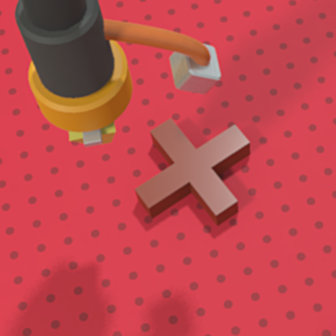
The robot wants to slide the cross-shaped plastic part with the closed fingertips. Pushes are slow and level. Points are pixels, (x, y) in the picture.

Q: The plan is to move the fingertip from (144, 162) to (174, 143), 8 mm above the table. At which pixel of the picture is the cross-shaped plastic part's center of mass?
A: (193, 171)

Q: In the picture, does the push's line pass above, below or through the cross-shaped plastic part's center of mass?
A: Above it

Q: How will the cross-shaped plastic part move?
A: It slides, and turns clockwise by about 20° (seen from above).
